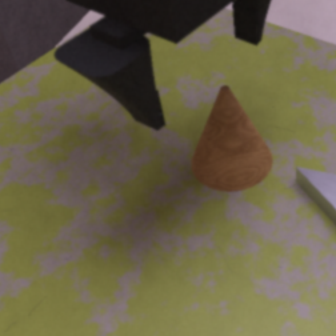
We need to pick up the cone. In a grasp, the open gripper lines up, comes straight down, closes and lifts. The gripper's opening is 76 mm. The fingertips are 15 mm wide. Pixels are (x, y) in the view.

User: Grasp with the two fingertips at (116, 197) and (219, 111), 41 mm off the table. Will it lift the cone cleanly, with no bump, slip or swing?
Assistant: No
